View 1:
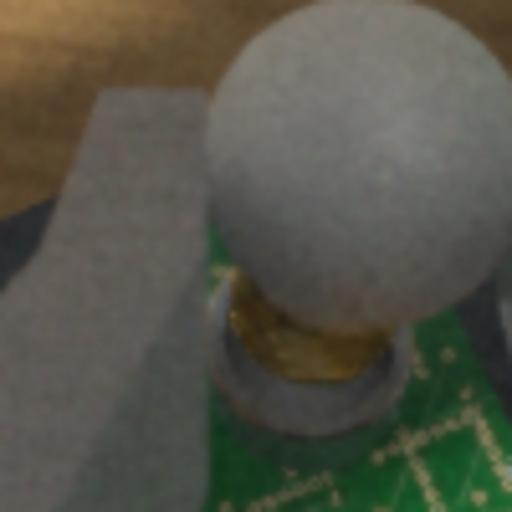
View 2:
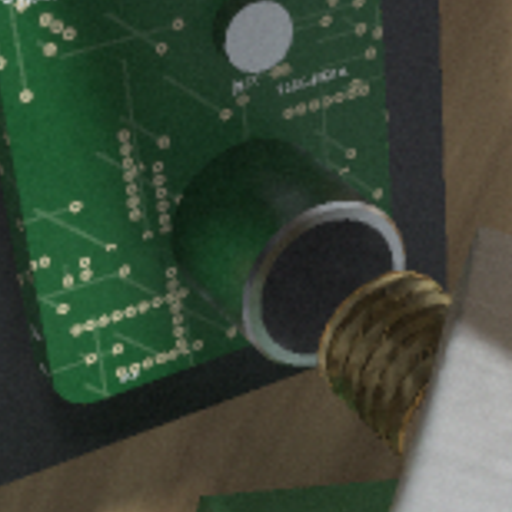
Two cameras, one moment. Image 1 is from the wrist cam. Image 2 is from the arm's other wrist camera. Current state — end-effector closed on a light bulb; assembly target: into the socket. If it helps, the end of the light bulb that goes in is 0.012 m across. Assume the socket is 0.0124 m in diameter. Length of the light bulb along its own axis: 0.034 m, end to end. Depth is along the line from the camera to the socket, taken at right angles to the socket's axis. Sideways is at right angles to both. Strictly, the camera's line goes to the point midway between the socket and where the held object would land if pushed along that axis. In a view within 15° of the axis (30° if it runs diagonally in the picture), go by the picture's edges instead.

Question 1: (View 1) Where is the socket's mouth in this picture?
(310, 333)
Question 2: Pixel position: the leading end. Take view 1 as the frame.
(312, 306)
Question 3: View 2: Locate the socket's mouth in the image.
(328, 287)
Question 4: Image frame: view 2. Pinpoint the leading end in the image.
(376, 329)
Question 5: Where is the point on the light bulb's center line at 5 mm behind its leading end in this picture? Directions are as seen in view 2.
(413, 365)
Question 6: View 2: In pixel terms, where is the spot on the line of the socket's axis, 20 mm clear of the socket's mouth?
(463, 408)
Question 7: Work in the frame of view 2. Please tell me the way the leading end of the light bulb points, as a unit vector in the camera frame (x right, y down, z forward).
[-0.61, -0.58, 0.54]
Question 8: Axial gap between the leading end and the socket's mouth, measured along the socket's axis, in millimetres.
7 mm
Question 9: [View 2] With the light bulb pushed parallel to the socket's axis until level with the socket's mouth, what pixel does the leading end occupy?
(330, 287)
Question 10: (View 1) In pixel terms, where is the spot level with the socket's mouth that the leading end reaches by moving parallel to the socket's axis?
(310, 331)
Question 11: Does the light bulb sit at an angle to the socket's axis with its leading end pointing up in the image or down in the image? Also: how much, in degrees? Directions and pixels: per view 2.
Up, 2°
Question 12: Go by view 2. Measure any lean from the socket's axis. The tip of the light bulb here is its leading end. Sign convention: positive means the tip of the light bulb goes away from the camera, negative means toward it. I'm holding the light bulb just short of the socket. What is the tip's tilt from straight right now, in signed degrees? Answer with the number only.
-9
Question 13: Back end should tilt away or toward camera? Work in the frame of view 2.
toward
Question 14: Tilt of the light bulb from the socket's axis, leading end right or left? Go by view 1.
Left
